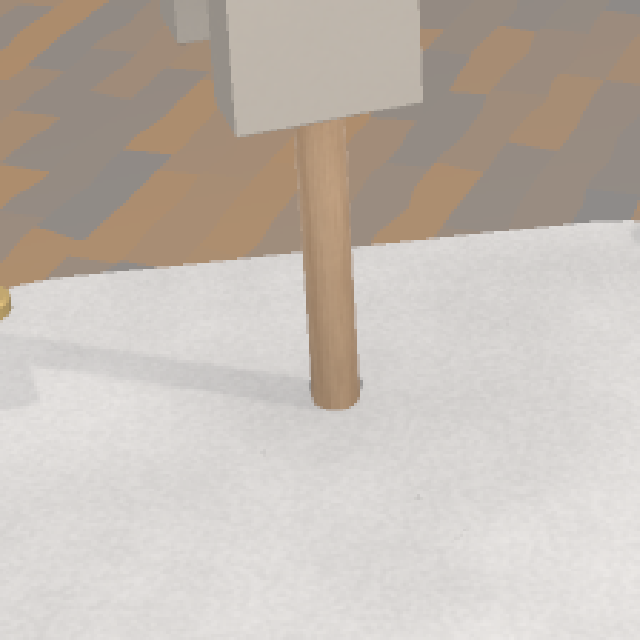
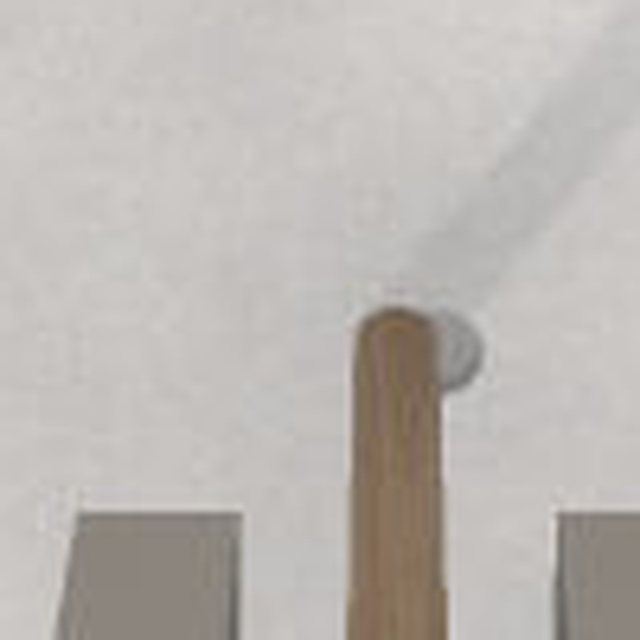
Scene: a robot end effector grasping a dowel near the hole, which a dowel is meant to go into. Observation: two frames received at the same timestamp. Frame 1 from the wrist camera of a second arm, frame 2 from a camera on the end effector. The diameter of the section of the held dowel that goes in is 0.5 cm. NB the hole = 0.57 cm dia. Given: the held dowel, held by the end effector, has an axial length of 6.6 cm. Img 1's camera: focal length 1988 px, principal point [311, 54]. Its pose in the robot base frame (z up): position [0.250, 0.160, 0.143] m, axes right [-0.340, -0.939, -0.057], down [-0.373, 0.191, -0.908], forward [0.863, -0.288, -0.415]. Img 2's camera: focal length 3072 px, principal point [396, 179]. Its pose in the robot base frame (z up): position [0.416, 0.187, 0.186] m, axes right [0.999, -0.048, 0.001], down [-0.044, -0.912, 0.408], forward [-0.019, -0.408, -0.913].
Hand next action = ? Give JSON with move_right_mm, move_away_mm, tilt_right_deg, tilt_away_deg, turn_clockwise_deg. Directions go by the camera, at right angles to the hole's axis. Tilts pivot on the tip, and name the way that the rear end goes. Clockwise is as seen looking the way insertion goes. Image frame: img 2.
{"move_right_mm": 2.2, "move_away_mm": 0.7, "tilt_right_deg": 0, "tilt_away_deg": 0, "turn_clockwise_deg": 0}
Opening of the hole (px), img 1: [335, 384]
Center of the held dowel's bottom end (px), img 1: [336, 396]
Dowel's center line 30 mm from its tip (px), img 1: [319, 136]
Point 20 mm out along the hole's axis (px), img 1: [325, 216]
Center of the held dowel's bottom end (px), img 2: [396, 344]
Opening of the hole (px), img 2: [434, 353]
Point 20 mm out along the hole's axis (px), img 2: [439, 529]
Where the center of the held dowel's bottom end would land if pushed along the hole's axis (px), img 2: [396, 343]
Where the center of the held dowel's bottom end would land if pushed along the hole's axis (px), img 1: [336, 397]
